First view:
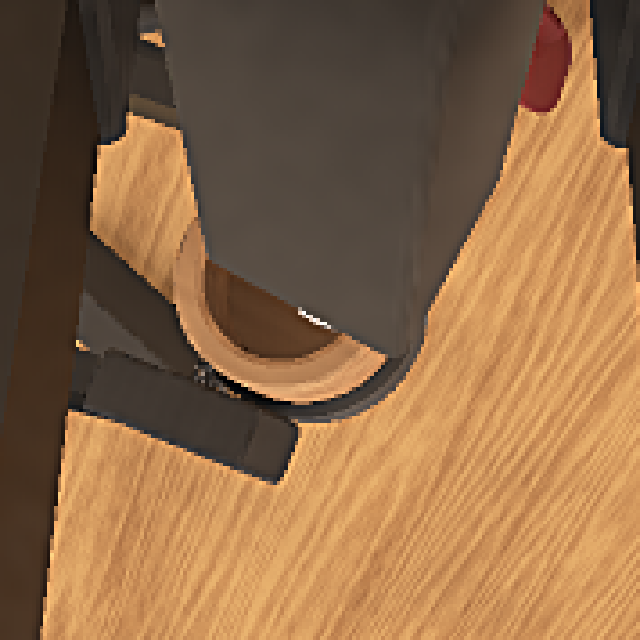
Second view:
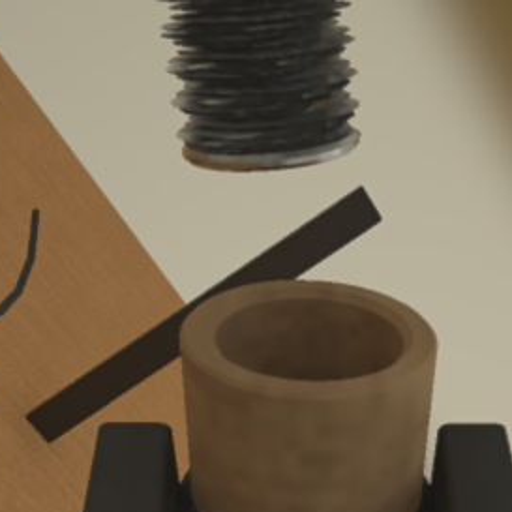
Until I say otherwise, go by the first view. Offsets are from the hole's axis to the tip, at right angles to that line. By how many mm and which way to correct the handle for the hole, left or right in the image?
8.7 mm left
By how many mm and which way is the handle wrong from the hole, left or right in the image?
8.7 mm right
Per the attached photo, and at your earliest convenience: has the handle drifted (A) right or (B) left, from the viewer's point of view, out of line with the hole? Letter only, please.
A
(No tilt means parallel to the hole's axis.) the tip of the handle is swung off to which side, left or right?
left
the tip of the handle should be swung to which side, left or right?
right
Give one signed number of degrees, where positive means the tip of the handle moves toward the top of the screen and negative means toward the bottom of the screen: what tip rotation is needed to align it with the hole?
4.8
